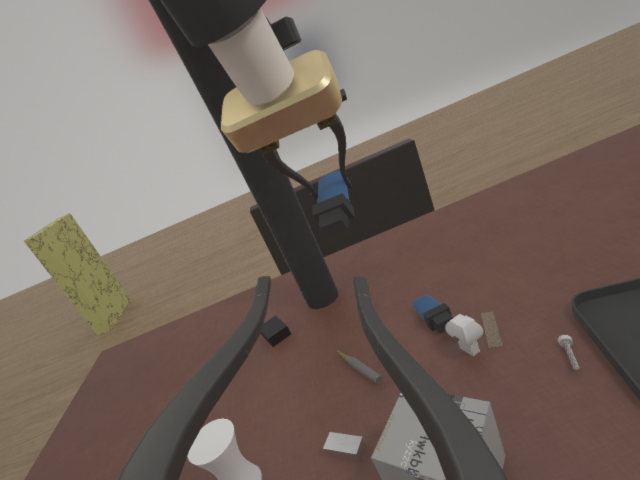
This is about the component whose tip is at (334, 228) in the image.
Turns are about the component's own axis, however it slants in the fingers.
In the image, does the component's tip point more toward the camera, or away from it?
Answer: Toward
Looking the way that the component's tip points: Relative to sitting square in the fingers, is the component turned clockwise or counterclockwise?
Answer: Clockwise
